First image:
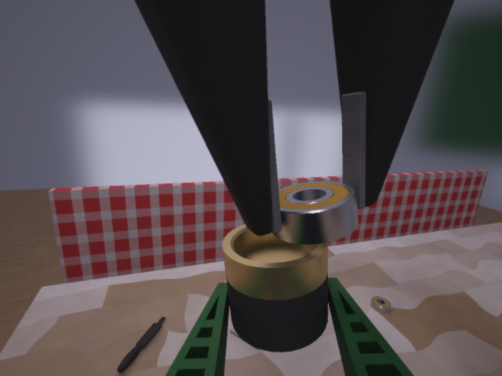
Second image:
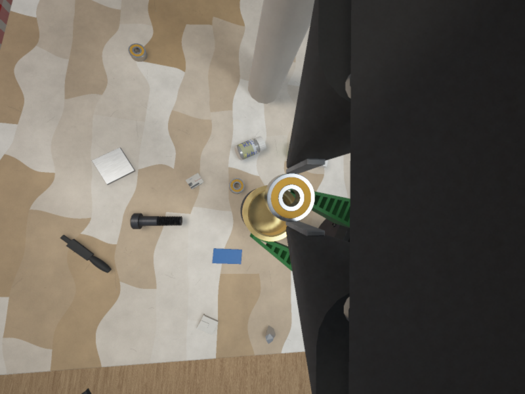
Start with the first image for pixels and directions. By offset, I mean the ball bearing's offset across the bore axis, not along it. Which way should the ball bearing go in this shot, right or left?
It should go left.

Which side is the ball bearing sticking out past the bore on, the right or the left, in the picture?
right

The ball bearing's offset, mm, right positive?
12.8 mm

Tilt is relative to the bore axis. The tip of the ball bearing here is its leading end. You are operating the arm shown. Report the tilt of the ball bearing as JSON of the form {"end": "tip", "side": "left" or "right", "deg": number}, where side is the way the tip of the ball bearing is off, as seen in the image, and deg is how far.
{"end": "tip", "side": "right", "deg": 5.4}

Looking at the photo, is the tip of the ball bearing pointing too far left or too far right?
It's pointing too far right.

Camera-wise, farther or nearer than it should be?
Nearer
